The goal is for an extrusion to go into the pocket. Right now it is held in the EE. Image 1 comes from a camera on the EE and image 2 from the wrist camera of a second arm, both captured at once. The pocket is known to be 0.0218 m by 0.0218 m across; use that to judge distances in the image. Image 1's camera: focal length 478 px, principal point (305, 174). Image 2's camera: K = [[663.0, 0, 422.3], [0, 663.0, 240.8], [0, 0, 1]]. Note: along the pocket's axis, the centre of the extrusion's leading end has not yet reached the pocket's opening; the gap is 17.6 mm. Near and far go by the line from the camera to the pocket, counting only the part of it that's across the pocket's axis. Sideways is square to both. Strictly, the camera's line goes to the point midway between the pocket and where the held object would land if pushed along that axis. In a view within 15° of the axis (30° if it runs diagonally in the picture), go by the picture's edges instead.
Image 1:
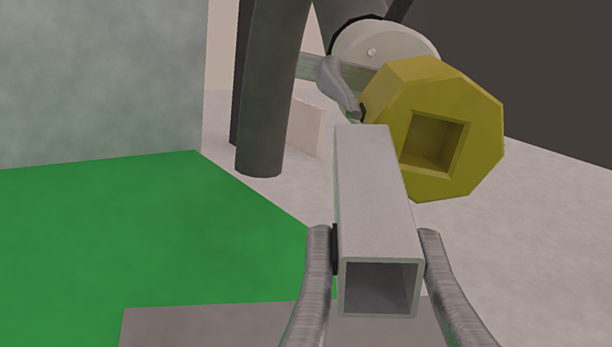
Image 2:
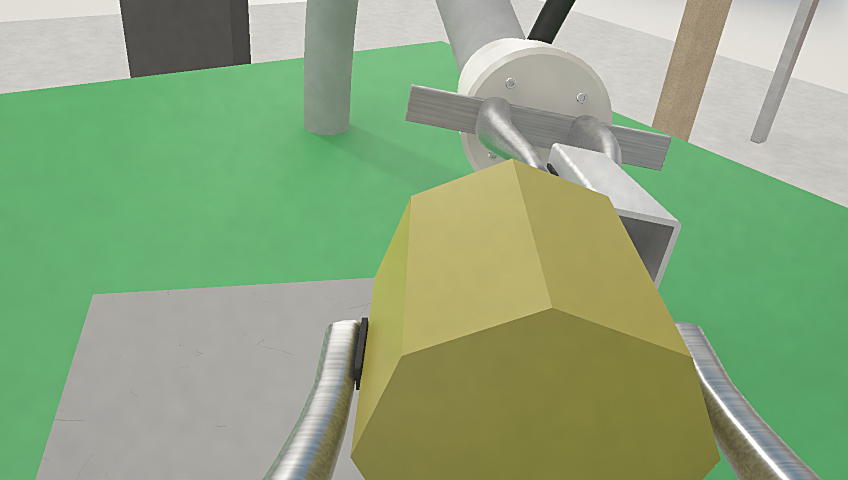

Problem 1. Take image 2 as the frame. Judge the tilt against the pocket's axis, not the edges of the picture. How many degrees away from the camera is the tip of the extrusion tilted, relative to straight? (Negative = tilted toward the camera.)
-8.6°
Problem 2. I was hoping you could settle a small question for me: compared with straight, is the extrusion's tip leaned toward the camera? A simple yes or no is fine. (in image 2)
Yes
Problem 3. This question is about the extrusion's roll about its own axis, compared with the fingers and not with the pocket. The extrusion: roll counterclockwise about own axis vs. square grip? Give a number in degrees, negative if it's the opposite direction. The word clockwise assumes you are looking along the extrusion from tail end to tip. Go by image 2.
1.0
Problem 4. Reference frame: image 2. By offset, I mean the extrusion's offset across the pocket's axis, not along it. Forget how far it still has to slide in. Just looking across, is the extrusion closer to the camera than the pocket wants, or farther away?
farther away
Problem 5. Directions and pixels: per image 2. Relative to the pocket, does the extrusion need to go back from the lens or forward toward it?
Forward toward the lens, 14.1 mm.
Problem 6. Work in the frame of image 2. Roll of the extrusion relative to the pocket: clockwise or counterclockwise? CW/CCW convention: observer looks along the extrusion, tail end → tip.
counterclockwise
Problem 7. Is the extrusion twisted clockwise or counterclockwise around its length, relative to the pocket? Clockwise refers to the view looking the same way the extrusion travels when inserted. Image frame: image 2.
counterclockwise
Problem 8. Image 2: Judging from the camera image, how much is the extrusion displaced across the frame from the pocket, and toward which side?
28.4 mm toward the right
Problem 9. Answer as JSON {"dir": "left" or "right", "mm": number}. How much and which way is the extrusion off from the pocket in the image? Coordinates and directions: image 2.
{"dir": "right", "mm": 28.4}
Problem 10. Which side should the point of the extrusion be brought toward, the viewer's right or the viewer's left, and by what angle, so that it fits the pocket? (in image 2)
The viewer's left, 3.7°
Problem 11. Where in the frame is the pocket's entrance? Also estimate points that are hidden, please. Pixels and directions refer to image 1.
(431, 145)
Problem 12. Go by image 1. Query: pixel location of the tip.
(360, 148)
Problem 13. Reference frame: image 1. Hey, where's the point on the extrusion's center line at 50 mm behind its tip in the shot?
(371, 231)
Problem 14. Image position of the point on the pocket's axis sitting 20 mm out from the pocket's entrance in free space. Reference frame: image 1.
(444, 162)
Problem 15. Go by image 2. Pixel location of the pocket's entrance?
(513, 281)
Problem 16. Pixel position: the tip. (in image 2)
(631, 251)
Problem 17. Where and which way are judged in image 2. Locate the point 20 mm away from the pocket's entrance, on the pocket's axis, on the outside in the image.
(505, 238)
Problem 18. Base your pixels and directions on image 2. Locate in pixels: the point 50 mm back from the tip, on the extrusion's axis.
(587, 193)
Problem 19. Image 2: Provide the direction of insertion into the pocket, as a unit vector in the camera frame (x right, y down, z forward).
[-0.01, 0.50, -0.87]
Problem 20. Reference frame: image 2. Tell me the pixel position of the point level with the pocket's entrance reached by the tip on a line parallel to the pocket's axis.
(651, 290)
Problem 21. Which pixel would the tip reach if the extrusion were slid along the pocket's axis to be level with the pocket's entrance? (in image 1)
(355, 134)
